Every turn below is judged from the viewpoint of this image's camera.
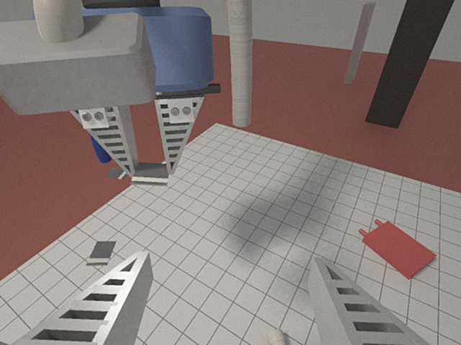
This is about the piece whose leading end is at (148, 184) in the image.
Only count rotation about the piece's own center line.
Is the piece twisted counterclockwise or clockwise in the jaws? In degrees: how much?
Clockwise, 9°

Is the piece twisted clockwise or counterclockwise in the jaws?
Clockwise
